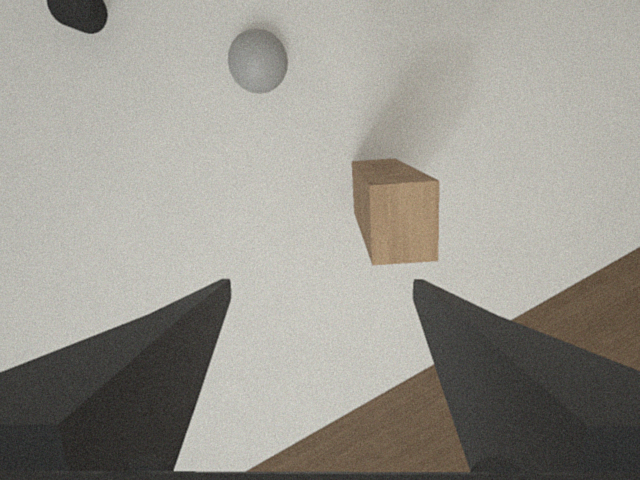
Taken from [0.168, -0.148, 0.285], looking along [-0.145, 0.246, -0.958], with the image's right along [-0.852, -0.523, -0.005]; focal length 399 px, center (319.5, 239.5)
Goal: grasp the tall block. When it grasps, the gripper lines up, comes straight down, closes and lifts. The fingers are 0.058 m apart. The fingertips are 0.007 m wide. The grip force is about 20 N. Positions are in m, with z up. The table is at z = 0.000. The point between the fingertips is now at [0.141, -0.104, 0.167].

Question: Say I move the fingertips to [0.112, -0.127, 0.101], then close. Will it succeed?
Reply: Yes.
